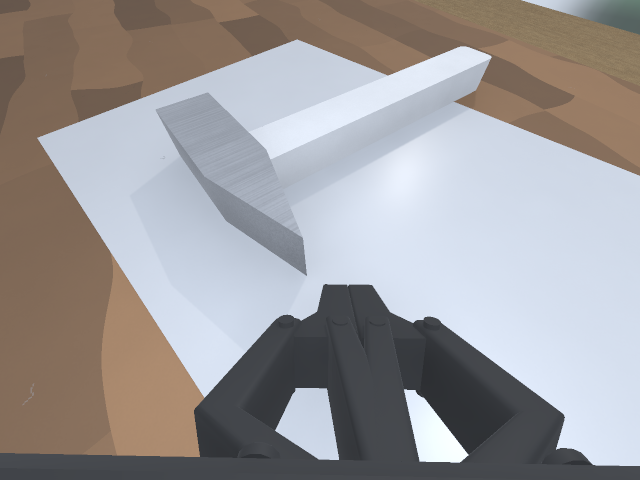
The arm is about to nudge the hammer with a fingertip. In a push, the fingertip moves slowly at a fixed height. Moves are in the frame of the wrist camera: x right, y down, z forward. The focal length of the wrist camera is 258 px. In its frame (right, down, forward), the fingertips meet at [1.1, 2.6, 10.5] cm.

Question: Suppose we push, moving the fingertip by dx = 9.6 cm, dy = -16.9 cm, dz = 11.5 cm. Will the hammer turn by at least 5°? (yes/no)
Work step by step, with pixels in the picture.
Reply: The push goes from [347, 303] to [445, 71].
In the picture, it goes mostly up.
The center of mass is at [247, 159]. Projected to the push's height, it's at [250, 170].
The push's line passes right of the center of mass.
Pushing up, right of the center of mass, turns it counterclockwise.
Answer: yes

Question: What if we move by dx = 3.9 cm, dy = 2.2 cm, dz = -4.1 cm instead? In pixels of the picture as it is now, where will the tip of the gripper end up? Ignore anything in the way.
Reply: [524, 433]

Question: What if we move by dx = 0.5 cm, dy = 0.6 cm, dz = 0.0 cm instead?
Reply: [359, 318]

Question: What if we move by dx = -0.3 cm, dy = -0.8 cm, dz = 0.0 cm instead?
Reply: [339, 283]
